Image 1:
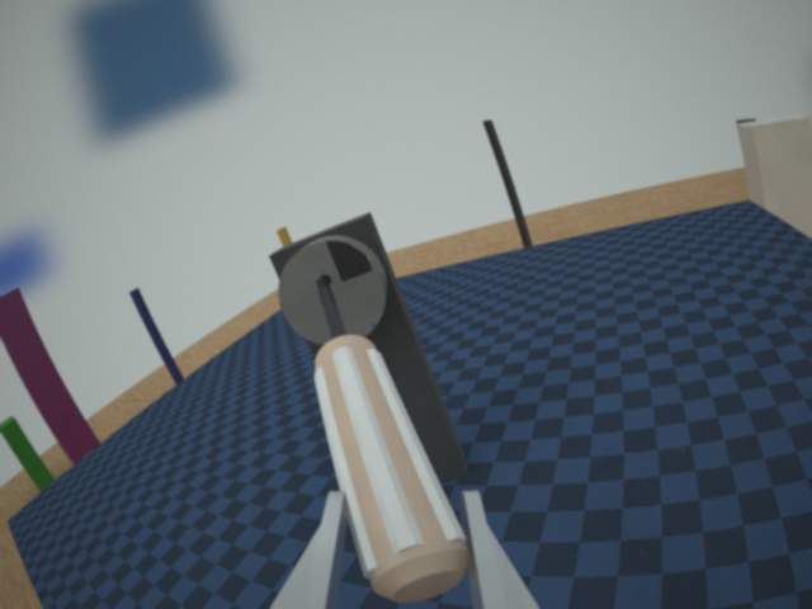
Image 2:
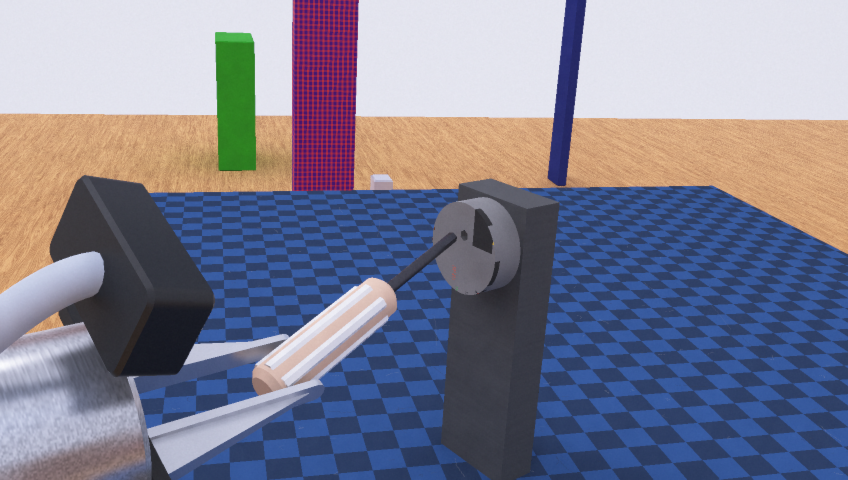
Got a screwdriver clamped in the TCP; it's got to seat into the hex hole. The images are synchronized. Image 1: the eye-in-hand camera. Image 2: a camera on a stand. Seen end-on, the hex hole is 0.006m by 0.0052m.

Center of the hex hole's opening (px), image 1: (325, 280)
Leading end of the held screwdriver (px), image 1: (322, 282)
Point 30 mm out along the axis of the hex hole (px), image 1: (311, 300)
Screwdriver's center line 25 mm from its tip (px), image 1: (331, 311)
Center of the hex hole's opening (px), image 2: (464, 235)
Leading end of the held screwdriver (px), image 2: (453, 236)
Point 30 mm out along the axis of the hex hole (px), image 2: (418, 245)
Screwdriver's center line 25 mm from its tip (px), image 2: (423, 261)
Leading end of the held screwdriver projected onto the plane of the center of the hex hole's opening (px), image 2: (465, 233)
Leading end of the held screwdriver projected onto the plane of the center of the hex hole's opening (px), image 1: (325, 277)
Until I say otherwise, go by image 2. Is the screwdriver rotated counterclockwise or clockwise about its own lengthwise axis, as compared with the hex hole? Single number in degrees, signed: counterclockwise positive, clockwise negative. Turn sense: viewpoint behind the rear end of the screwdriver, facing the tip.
-13
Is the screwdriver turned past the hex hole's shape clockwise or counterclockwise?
clockwise
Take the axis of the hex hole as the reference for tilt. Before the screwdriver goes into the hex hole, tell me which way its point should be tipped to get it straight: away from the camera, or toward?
Toward
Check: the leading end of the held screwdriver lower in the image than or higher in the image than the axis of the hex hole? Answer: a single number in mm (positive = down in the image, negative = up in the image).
-0.7
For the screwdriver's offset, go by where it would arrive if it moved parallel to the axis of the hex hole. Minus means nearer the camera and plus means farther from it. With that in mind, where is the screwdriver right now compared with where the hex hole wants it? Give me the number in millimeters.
-1.1 mm
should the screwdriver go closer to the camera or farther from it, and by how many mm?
farther from the camera, 1.1 mm
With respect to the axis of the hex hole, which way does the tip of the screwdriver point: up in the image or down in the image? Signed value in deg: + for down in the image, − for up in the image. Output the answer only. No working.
-21
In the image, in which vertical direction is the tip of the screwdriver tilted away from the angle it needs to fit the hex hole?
Up
